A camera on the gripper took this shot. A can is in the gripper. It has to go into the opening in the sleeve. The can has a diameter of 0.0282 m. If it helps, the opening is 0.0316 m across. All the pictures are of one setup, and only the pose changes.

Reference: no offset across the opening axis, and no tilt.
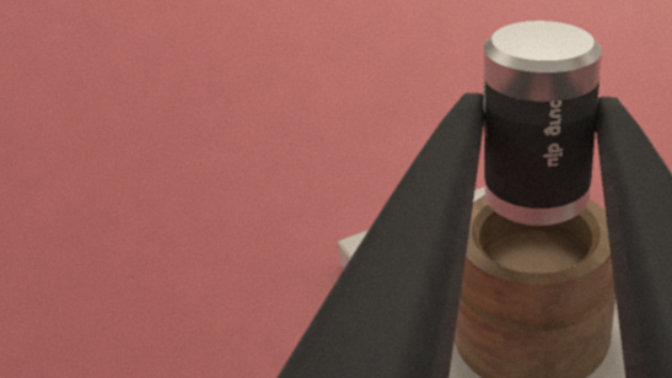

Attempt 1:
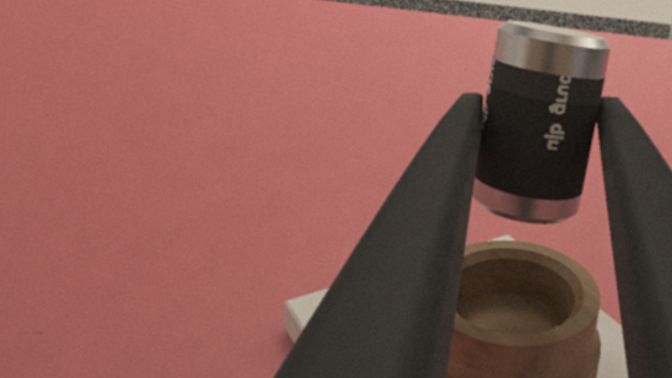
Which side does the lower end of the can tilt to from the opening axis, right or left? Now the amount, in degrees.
4° left
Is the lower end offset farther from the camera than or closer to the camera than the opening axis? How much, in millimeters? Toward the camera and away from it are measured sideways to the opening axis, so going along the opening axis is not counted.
12.7 mm farther

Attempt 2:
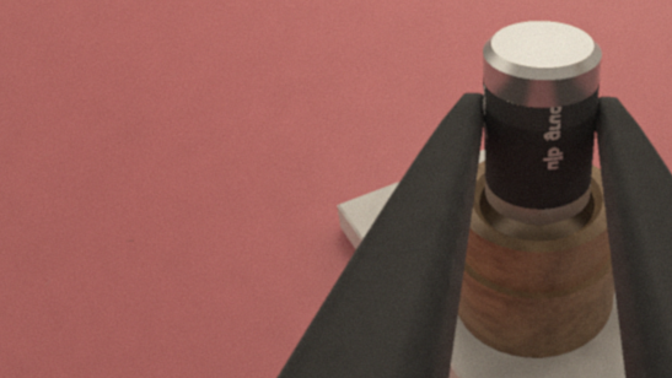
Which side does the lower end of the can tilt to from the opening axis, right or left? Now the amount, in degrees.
0°
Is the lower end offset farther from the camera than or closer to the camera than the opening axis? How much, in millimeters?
0.0 mm

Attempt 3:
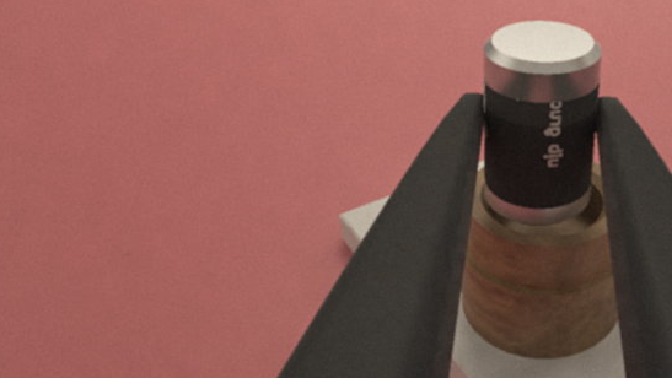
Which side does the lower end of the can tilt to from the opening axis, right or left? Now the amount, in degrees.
0°
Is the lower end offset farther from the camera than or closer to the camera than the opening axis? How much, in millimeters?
1.9 mm closer
